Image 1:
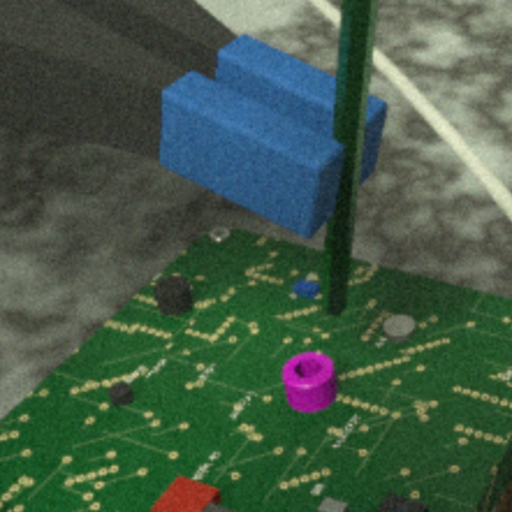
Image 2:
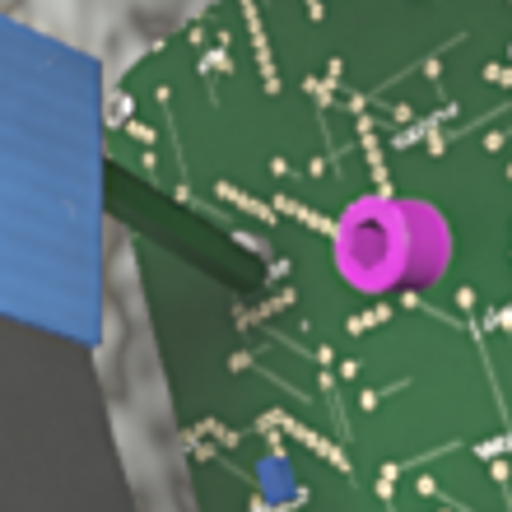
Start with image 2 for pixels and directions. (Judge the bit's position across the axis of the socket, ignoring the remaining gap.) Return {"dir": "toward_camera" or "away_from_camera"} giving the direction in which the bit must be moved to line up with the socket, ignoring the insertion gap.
{"dir": "toward_camera"}
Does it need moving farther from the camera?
No.
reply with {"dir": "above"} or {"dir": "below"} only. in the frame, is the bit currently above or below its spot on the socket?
{"dir": "below"}
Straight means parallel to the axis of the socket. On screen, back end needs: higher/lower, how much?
Lower, 20.0°
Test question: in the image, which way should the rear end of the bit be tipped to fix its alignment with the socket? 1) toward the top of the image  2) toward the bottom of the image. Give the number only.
2
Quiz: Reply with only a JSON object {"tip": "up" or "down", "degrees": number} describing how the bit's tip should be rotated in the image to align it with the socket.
{"tip": "up", "degrees": 20.0}
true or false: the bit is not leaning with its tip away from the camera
false
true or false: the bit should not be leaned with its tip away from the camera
true
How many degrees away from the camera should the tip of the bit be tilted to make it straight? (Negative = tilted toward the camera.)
-2.9°
